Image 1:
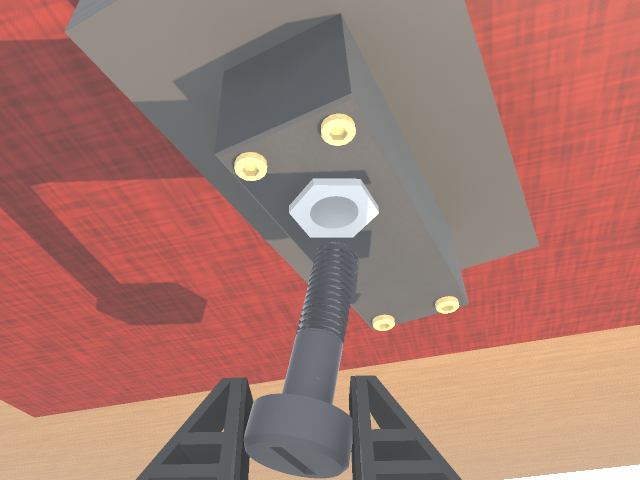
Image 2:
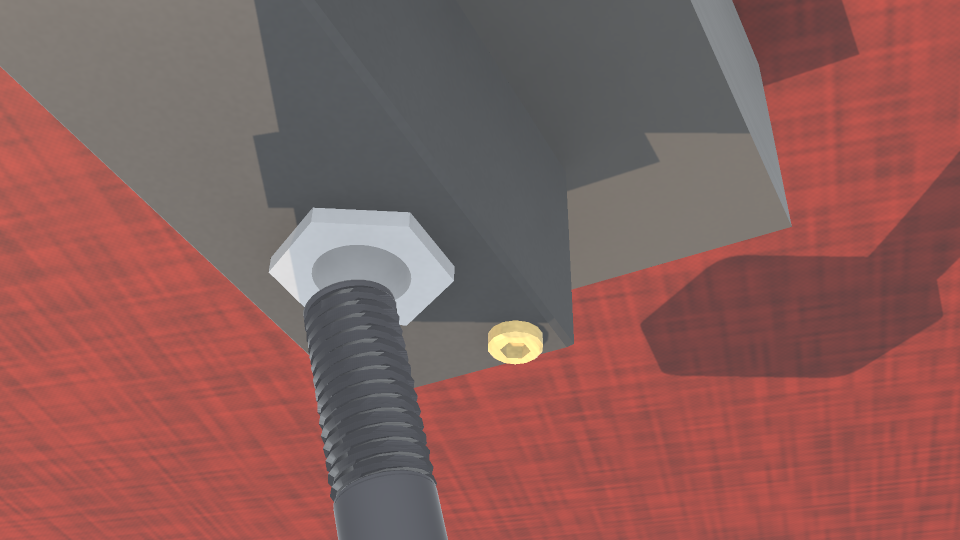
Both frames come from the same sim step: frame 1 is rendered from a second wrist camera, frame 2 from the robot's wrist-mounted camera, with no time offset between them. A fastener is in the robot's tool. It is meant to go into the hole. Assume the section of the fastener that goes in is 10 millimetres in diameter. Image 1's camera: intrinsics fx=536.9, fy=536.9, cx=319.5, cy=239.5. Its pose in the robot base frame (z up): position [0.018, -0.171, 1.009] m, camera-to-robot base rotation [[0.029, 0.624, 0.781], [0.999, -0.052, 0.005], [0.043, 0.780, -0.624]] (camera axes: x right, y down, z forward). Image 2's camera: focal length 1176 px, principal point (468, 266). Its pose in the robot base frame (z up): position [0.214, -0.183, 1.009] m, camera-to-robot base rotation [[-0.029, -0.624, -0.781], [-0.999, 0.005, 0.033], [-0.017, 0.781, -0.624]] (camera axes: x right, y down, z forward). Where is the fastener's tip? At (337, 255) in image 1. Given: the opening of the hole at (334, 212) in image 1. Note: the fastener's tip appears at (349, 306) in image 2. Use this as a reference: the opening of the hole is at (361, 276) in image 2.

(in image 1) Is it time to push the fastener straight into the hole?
No. Tilt the fastener's rear end 13° right, pivoting on its leading end. Move the fastener 5 mm toward the camera. Then slide it straight in.
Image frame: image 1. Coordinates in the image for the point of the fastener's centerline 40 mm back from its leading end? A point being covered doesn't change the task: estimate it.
(301, 427)
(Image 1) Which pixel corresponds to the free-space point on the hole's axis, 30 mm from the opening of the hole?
(343, 329)
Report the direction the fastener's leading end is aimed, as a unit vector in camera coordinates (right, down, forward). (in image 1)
[0.18, -0.76, 0.62]
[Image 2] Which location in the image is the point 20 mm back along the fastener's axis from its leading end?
(380, 475)
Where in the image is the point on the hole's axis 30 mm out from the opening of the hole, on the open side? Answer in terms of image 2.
(338, 522)
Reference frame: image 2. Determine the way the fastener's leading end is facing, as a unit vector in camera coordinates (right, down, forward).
[-0.21, -0.77, 0.60]
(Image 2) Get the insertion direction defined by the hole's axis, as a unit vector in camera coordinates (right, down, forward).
[0.02, -0.78, 0.62]
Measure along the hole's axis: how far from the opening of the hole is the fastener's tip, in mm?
8 mm
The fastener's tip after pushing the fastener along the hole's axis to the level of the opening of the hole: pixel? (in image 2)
(355, 246)
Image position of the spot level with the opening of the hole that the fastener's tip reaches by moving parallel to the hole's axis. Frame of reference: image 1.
(335, 227)
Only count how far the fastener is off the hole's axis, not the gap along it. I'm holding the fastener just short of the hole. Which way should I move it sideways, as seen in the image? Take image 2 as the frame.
Right.
